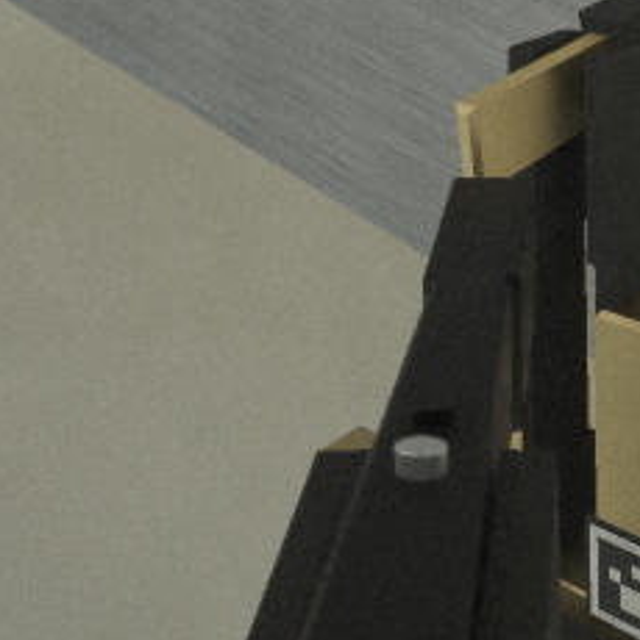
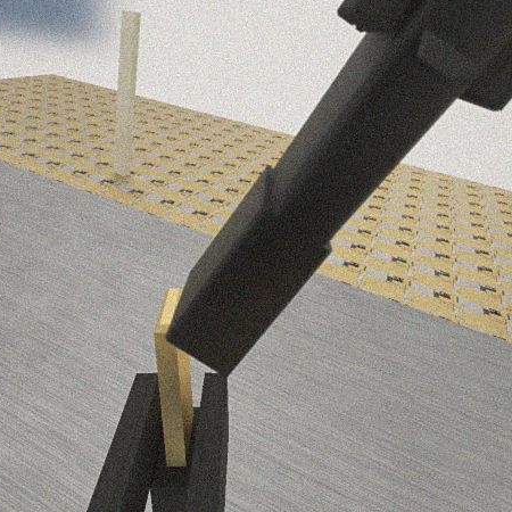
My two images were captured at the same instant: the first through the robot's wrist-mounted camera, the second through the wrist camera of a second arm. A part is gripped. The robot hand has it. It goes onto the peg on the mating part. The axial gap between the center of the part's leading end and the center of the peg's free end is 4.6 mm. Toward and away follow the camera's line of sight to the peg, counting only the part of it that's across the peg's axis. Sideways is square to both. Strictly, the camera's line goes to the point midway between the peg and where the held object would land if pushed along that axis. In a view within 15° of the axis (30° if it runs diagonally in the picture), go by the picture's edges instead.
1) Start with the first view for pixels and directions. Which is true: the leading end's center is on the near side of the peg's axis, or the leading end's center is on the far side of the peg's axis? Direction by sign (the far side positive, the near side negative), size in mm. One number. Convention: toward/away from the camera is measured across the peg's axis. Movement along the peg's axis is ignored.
-1

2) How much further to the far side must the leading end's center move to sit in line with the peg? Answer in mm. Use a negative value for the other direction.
1

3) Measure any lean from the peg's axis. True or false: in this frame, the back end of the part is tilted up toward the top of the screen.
False

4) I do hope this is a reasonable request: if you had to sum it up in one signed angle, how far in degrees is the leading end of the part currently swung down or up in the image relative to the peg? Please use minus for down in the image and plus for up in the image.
+18°

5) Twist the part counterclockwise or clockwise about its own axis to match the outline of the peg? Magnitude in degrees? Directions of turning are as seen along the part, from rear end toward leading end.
Counterclockwise, 5°

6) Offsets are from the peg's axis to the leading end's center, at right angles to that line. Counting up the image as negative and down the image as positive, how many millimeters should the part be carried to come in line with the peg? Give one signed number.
-12 mm

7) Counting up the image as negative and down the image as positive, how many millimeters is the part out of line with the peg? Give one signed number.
+12 mm

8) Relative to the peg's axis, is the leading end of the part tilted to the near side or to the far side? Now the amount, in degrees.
Far side, 30°
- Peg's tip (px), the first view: [466, 150]
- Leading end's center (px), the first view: [494, 245]
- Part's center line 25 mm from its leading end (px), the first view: [472, 360]
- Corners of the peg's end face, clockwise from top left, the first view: [456, 112], [467, 115], [475, 187], [464, 184]
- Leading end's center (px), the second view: [206, 319]
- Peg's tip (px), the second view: [170, 305]
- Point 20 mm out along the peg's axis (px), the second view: [161, 204]
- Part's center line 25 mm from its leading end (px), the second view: [300, 196]
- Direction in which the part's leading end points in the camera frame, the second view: [-0.55, 0.78, 0.28]
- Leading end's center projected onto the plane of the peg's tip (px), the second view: [207, 343]
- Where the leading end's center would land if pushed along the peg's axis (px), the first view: [516, 229]

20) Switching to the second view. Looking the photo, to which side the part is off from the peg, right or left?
Right

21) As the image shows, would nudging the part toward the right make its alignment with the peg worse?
Yes

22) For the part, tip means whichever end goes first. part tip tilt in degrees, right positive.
-34

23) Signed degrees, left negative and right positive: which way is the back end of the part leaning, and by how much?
+34°
